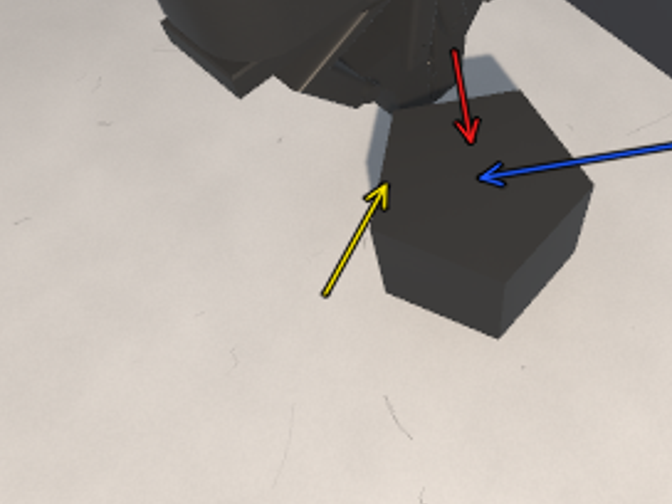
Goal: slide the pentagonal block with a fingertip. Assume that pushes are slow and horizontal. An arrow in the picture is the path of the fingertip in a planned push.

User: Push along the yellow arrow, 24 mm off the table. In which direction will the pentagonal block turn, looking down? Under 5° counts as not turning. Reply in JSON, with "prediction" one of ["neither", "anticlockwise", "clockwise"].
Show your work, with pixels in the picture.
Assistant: The push goes from (325, 294) to (385, 185).
In the picture, it goes mostly up.
The center of mass is at (476, 212). Projected to the push's height, it's at (476, 199).
The push's line passes left of the center of mass.
Pushing up, left of the center of mass, turns it clockwise.
Answer: {"prediction": "clockwise"}
